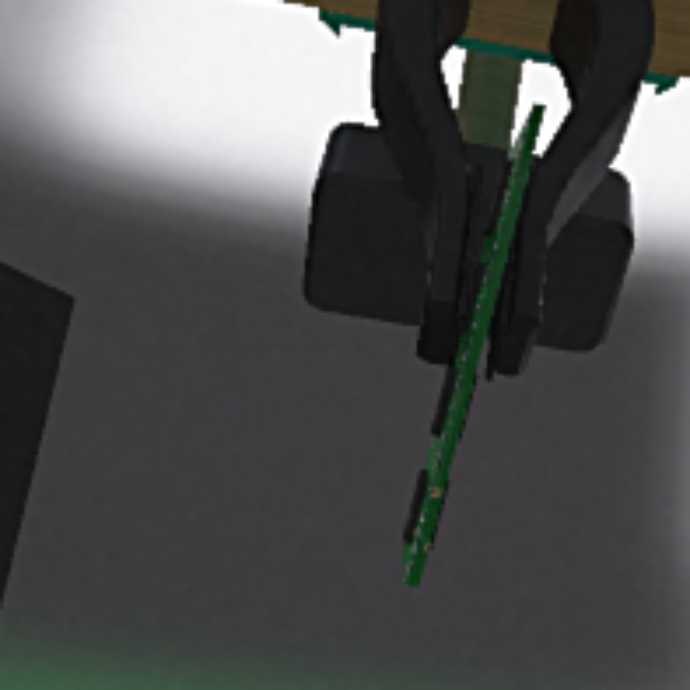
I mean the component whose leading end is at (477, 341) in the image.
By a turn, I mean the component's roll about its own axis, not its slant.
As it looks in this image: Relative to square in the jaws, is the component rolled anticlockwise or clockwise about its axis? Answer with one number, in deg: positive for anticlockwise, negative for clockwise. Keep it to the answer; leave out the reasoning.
-5.7
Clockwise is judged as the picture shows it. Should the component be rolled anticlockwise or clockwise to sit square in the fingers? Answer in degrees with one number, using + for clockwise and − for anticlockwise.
-5.7
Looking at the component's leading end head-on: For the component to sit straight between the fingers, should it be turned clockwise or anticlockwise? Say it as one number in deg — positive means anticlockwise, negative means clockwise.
5.7
